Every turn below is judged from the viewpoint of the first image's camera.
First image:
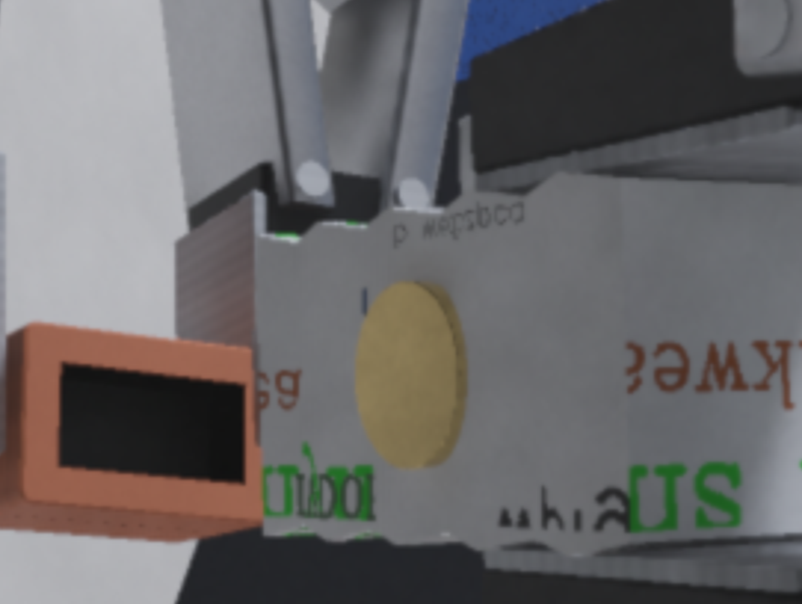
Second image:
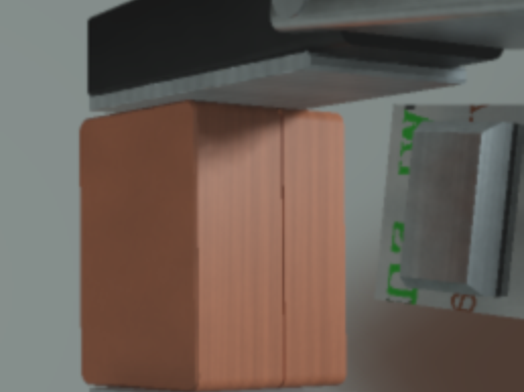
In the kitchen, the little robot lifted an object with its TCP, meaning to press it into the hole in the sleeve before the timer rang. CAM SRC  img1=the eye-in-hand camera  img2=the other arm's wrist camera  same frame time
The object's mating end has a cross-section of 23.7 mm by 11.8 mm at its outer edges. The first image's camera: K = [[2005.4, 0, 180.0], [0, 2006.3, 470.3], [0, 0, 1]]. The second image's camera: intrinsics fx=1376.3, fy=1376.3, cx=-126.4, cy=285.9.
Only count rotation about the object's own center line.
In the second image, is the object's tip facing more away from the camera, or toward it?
toward
